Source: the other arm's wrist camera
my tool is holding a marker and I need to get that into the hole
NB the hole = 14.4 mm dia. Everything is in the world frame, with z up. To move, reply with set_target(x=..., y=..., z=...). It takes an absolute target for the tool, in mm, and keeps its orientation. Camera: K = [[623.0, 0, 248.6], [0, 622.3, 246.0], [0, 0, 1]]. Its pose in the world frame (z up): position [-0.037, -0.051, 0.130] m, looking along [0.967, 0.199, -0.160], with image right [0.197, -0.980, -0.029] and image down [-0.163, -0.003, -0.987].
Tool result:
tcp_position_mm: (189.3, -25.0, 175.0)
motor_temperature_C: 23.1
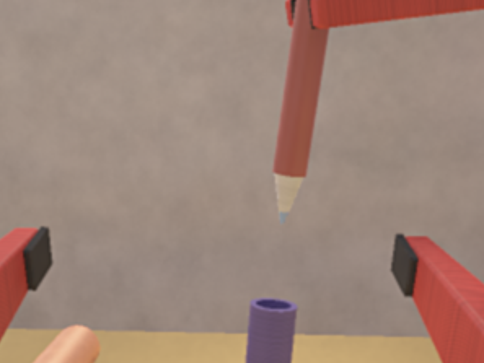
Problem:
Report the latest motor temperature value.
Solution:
23.1 C

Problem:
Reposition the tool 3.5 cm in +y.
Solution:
set_target(x=189.3, y=10.0, z=175.0)
